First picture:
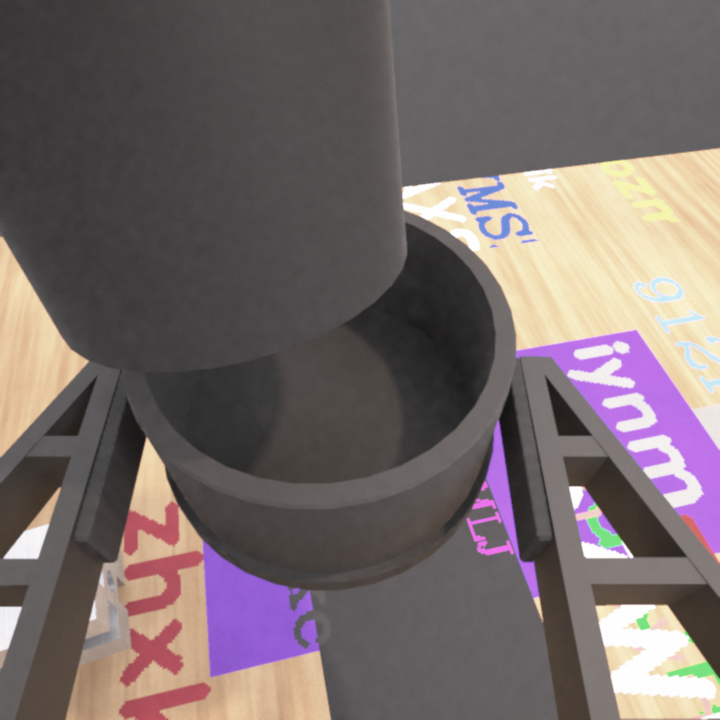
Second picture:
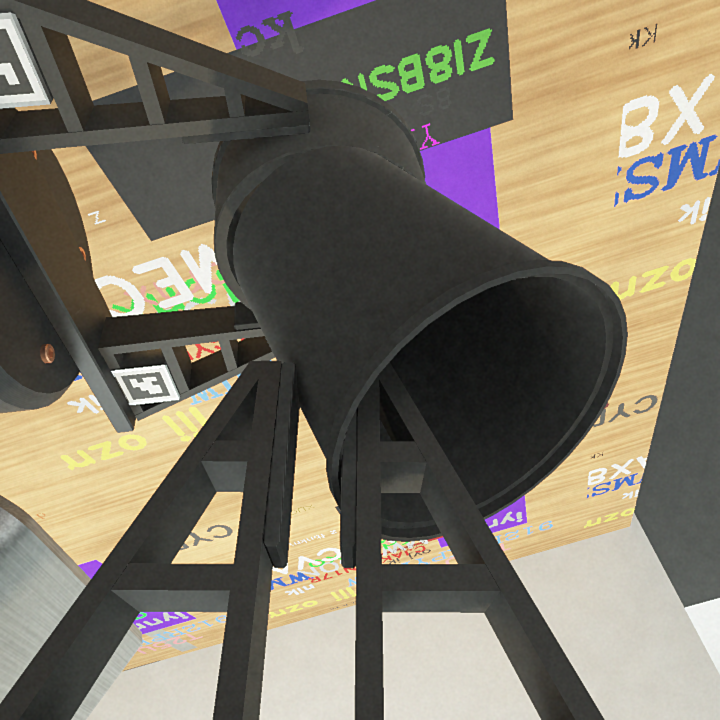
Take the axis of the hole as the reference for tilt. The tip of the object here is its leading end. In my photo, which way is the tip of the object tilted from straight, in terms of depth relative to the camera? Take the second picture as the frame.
Away from the camera
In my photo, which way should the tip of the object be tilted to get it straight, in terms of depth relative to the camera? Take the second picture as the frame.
Toward the camera
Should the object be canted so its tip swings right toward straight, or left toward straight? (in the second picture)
Right
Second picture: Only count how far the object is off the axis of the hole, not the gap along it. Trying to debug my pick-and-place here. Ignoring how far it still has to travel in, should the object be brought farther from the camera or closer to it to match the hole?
Farther
